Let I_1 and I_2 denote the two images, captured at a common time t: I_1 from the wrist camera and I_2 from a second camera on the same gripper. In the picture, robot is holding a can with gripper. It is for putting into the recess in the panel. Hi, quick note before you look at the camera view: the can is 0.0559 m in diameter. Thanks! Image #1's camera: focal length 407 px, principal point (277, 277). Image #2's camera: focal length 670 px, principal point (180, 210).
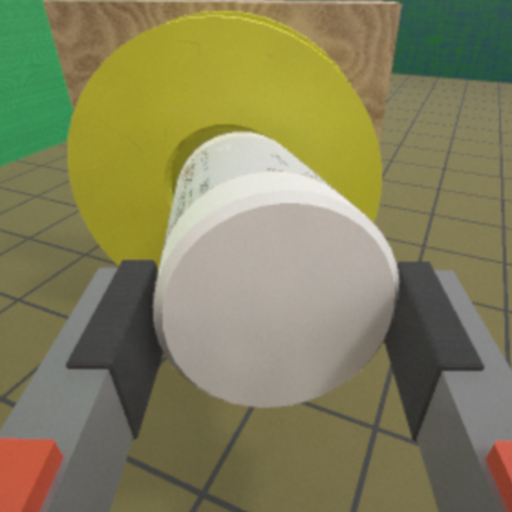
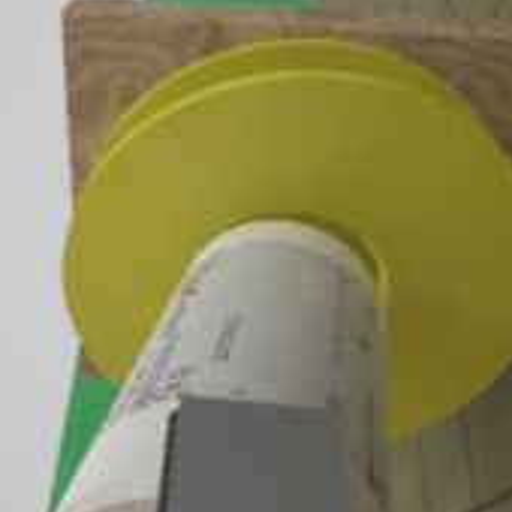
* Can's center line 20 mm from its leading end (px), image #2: (270, 348)
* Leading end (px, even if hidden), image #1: (242, 199)
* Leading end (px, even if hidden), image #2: (279, 309)
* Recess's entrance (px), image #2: (285, 295)
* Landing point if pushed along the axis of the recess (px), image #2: (277, 278)
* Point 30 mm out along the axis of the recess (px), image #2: (290, 367)
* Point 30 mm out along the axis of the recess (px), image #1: (223, 223)
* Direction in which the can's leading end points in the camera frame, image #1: [-0.17, -0.44, 0.88]
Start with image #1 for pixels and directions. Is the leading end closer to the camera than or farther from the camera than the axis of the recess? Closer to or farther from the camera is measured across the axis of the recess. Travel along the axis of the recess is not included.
Closer
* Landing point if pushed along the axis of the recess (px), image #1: (244, 185)
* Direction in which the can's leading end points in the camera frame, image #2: [0.25, -0.37, 0.90]
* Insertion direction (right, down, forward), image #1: [0.00, -0.60, 0.80]
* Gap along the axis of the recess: 14.3 mm
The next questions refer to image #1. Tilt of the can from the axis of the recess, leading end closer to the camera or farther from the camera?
Farther
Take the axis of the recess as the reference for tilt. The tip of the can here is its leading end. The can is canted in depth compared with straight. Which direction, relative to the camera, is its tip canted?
Away from the camera
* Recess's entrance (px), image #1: (230, 191)
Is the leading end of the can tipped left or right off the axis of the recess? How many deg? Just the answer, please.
7 degrees left
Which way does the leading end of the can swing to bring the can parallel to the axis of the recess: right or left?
Right
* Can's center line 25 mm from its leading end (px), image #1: (248, 217)
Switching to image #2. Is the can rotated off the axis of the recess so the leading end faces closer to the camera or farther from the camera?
Farther
